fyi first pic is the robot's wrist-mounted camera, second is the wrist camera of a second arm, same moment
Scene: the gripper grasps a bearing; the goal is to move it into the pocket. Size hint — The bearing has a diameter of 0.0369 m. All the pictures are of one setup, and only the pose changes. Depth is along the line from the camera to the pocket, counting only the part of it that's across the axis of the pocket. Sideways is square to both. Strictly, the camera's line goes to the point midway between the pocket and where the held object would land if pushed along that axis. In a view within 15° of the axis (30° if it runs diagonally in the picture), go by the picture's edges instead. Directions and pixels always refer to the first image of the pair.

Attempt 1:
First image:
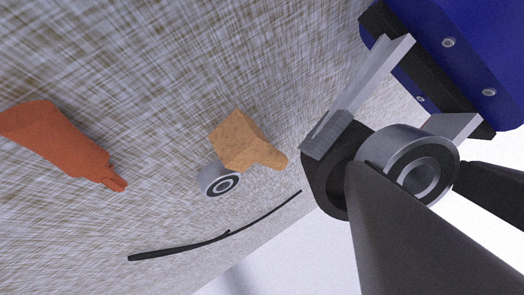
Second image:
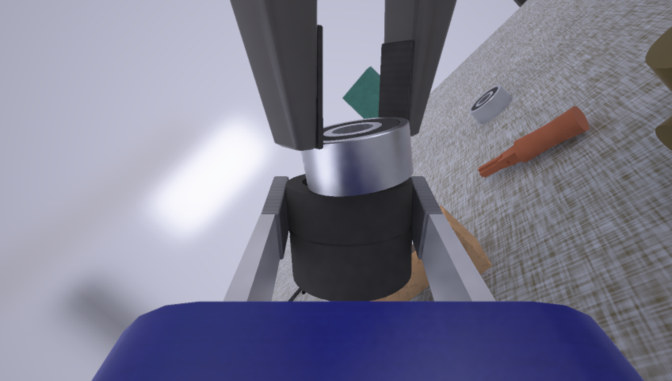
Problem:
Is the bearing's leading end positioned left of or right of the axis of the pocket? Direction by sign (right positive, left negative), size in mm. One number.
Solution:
+16
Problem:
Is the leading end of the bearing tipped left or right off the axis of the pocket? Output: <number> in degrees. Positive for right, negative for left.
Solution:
-7
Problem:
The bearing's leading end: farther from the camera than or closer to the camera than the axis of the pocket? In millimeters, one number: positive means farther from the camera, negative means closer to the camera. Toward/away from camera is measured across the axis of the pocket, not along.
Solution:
-4
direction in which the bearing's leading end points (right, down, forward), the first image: [-0.17, -0.38, 0.91]
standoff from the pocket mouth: 4 mm

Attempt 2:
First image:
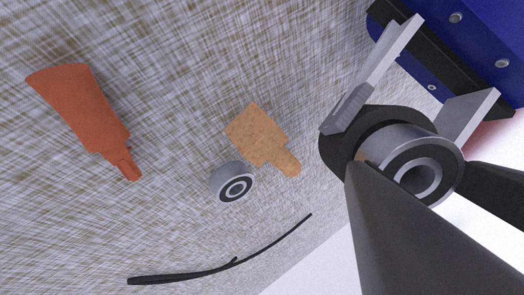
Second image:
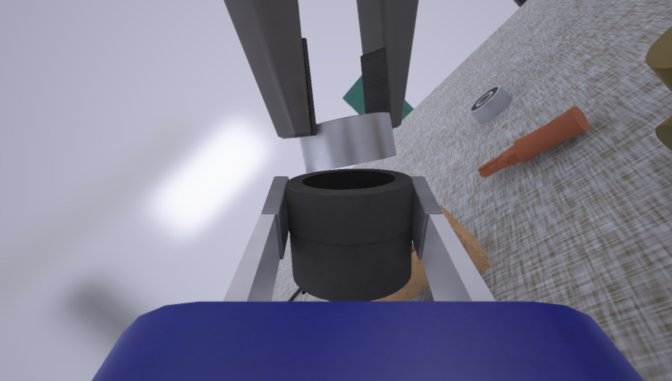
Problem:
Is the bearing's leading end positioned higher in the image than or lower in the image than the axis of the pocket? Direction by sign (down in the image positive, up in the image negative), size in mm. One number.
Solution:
+1
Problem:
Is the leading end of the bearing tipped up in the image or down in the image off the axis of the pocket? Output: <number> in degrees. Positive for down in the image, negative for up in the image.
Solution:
-9
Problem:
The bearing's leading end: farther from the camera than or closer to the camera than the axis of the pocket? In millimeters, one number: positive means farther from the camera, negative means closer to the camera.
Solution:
-2
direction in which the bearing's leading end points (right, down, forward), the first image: [-0.04, -0.40, 0.92]
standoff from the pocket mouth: 6 mm

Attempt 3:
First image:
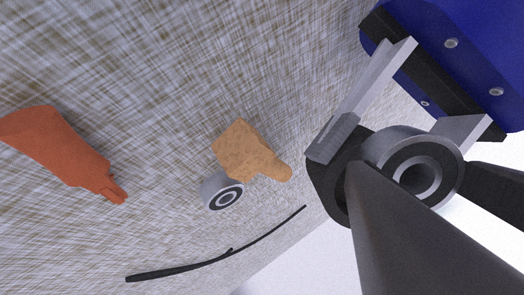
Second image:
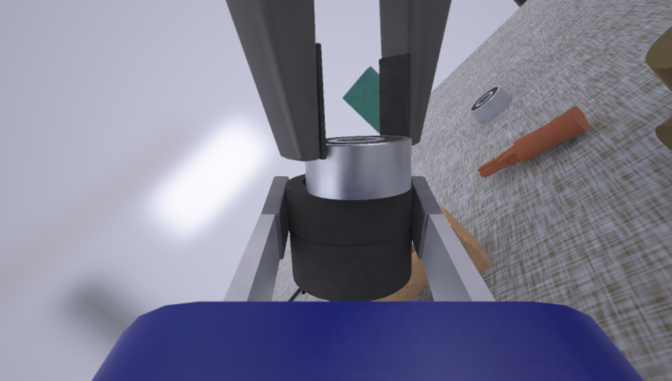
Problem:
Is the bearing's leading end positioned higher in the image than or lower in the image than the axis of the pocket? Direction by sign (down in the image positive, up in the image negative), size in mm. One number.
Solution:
-15
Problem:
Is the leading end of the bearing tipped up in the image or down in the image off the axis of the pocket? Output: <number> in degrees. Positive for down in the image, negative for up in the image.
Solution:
0
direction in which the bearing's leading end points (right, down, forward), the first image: [0.00, -0.31, 0.95]
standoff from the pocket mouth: 0 mm

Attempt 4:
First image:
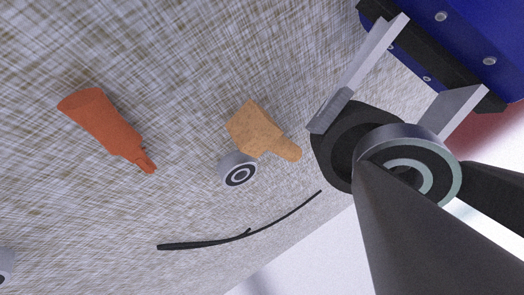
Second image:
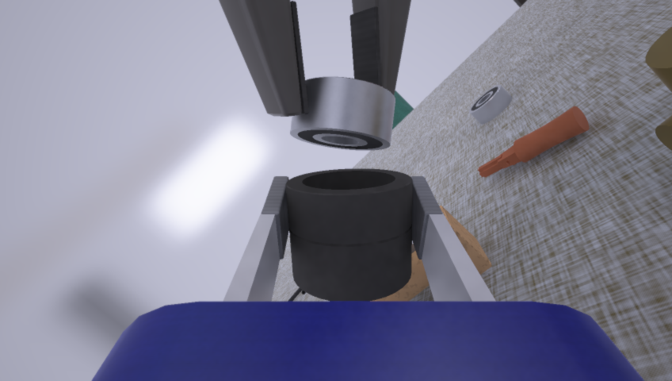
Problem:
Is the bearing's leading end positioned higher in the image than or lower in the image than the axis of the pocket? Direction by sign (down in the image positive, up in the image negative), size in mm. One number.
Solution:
-8
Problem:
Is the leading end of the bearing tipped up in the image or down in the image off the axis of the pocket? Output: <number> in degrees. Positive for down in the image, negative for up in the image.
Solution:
-16
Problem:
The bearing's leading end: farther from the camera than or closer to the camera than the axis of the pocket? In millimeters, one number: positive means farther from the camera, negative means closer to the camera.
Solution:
+2
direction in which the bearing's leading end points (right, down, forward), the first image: [0.37, -0.43, 0.83]
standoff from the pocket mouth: 16 mm

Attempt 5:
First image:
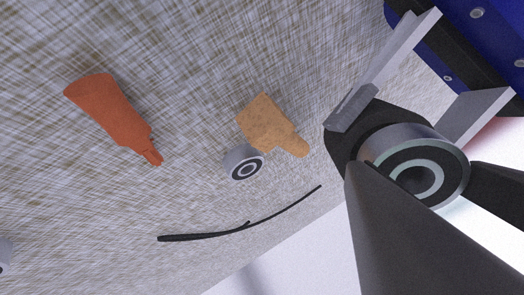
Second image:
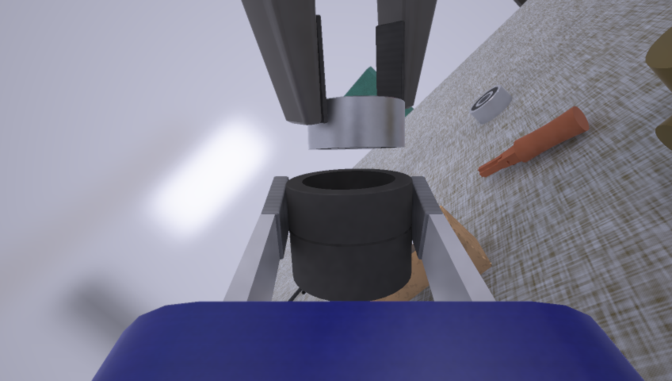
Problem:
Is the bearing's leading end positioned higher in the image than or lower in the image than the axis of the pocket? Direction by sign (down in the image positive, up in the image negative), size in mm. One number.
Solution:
-2
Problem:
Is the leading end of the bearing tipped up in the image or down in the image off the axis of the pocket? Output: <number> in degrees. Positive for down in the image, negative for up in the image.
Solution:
-7
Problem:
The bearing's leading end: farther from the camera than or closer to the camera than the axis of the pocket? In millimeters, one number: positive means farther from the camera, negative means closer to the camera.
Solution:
-3
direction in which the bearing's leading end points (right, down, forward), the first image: [0.17, -0.45, 0.88]
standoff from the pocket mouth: 12 mm

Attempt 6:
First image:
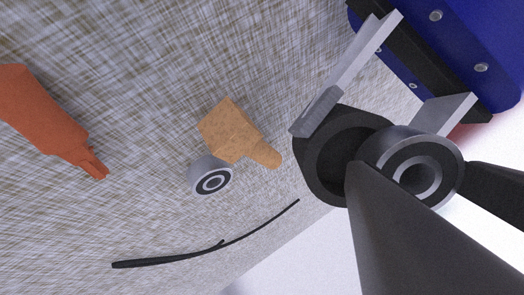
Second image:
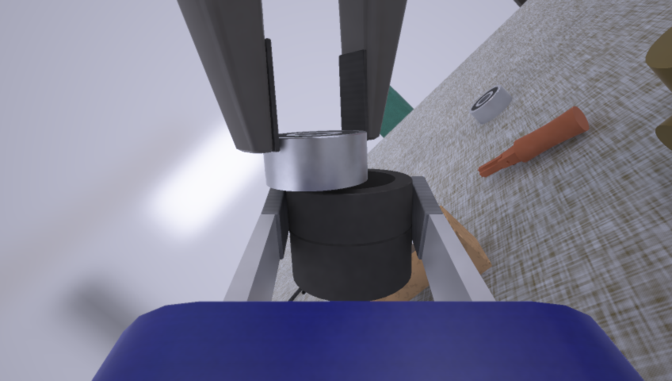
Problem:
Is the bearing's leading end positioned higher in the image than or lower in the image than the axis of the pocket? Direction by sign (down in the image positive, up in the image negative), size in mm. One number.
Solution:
-11
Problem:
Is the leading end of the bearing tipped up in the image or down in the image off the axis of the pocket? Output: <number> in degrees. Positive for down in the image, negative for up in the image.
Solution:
0
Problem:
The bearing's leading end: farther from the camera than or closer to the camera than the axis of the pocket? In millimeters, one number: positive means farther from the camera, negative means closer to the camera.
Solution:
+13
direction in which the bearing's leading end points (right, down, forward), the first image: [0.00, -0.31, 0.95]
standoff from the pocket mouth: 3 mm
